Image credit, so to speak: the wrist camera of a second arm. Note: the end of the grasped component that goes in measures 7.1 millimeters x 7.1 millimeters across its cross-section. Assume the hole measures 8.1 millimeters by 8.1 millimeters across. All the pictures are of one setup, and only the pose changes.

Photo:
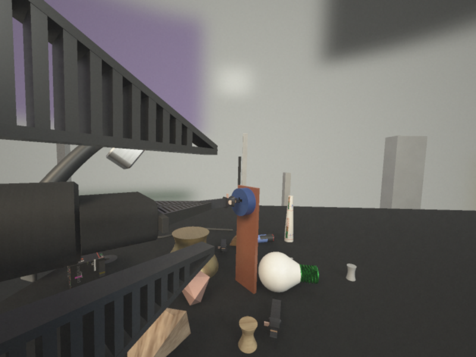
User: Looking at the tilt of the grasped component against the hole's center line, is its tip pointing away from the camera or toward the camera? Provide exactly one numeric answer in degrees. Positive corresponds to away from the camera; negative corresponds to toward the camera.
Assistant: 0.0
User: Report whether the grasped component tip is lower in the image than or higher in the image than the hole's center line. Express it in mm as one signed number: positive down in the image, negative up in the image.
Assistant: 0
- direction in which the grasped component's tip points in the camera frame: [0.78, -0.03, 0.62]

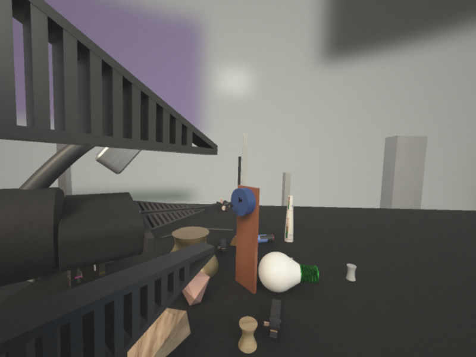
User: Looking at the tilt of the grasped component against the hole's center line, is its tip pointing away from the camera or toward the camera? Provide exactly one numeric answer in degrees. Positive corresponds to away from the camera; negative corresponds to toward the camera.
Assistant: 2.2
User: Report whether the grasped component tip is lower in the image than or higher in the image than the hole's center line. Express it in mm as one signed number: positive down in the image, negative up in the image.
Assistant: 5
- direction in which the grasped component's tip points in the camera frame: [0.75, -0.05, 0.66]

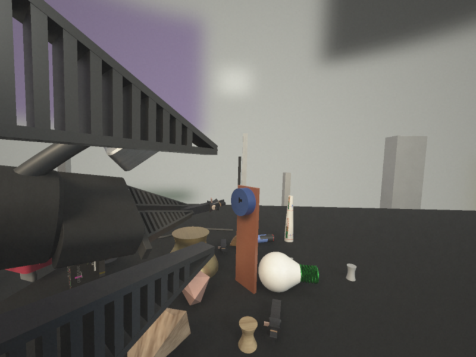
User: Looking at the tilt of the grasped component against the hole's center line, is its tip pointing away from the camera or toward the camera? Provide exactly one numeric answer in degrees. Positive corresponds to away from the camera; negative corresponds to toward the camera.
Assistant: -13.1
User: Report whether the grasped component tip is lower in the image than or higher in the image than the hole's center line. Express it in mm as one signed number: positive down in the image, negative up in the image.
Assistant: 0
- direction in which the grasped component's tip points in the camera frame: [0.88, -0.16, 0.44]

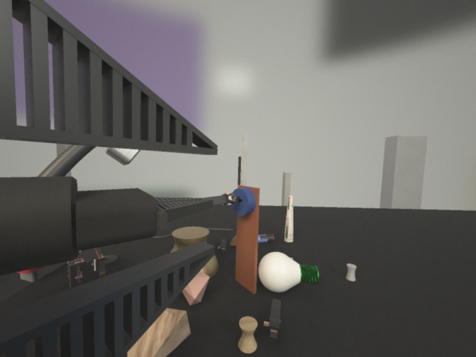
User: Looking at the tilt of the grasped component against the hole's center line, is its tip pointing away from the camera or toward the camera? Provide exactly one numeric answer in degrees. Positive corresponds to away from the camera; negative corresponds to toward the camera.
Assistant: 4.1
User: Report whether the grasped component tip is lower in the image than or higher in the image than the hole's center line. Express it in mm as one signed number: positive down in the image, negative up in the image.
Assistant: -4
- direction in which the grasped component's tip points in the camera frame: [0.73, -0.04, 0.68]

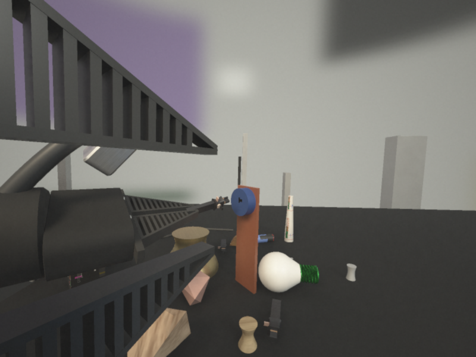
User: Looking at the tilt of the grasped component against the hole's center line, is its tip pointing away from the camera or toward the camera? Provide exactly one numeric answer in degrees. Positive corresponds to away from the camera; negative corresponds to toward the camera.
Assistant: -3.4
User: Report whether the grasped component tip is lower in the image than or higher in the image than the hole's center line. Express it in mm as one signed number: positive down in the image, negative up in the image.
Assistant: -3
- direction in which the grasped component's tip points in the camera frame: [0.79, -0.19, 0.59]

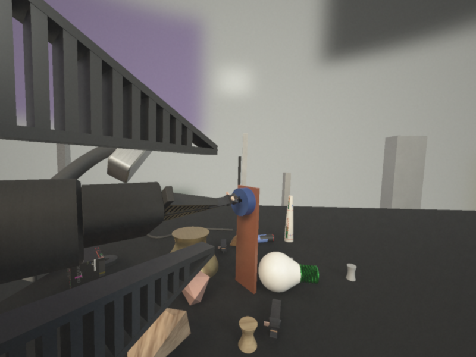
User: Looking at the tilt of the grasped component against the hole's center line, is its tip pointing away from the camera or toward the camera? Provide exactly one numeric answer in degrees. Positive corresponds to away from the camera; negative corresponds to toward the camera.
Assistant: 12.5
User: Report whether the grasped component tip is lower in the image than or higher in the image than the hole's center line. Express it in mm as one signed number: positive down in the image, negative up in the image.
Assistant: -4
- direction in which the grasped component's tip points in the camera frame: [0.62, -0.05, 0.78]

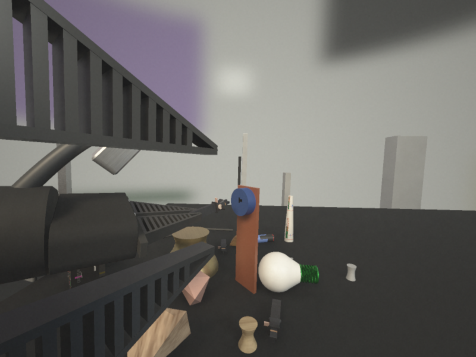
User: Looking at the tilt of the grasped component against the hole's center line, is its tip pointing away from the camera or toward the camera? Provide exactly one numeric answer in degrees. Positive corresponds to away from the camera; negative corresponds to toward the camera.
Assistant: 2.7
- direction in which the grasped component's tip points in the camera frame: [0.71, -0.22, 0.67]

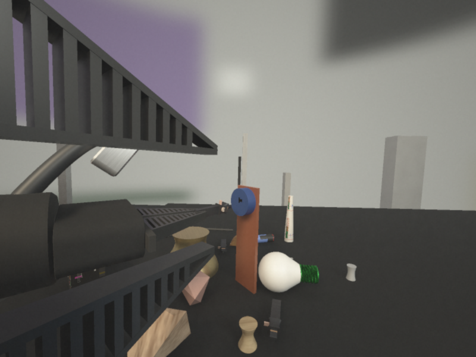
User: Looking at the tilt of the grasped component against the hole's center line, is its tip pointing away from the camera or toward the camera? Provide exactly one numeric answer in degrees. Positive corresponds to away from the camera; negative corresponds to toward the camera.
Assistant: 12.4
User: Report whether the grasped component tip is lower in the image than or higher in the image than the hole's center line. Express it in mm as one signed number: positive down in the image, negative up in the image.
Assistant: 6
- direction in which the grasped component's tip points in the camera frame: [0.62, -0.05, 0.78]
